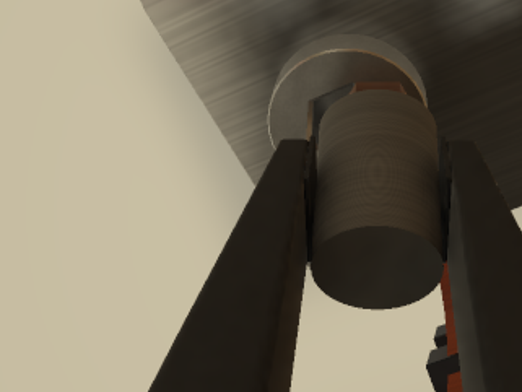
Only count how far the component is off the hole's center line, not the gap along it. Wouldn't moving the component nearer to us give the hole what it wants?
No
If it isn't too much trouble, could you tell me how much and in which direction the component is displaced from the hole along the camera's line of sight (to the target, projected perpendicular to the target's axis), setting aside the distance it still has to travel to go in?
4 mm toward the camera
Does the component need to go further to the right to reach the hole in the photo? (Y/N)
N
